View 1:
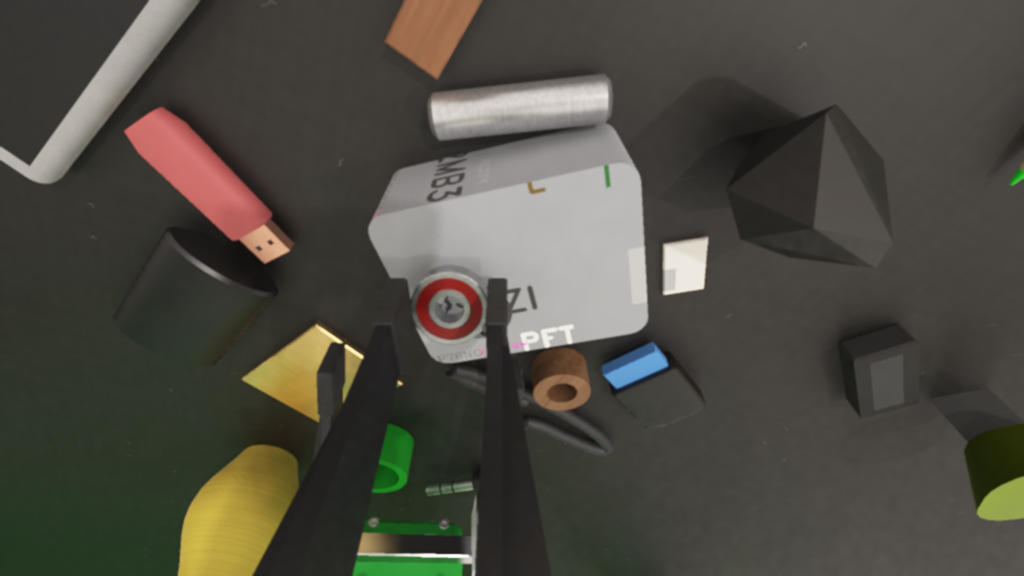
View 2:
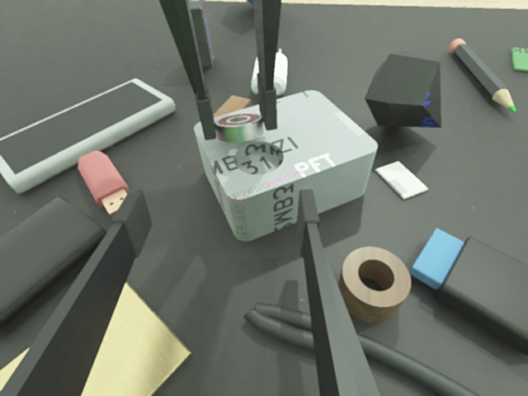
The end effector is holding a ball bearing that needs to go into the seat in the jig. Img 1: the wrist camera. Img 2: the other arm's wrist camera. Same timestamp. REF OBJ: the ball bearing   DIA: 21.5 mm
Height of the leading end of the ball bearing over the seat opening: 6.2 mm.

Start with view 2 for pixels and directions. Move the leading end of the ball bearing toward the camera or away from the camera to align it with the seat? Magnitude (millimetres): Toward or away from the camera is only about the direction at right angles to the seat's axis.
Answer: Toward, 9.9 mm

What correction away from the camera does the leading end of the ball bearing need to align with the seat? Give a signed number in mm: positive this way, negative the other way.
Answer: -9.9

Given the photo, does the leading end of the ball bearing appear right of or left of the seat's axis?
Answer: Left

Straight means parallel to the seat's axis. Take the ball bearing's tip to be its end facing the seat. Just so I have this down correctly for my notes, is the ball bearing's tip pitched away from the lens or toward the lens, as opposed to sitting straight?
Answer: Toward

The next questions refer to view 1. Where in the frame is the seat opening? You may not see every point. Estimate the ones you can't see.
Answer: [476, 313]

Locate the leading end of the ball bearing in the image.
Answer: [452, 300]

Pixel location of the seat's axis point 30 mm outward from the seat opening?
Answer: [470, 390]

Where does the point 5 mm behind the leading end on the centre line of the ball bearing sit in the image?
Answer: [450, 307]

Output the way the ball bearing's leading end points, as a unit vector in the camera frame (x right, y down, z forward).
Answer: [0.00, -0.33, 0.94]

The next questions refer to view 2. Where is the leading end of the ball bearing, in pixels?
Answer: [240, 134]

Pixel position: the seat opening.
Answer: [258, 157]

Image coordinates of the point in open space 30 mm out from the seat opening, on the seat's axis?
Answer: [253, 96]

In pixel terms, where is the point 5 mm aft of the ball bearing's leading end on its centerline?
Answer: [239, 123]

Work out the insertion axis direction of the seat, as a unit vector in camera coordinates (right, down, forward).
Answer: [0.05, 0.66, 0.75]

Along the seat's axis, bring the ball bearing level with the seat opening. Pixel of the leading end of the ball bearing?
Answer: [242, 145]

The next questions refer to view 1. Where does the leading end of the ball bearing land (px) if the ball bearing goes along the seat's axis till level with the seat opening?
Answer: [454, 287]

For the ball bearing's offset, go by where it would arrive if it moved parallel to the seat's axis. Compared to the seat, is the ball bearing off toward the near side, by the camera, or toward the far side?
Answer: Toward the near side, 9.5 mm.

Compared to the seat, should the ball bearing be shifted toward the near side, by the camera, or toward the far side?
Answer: Toward the far side, 9.5 mm.
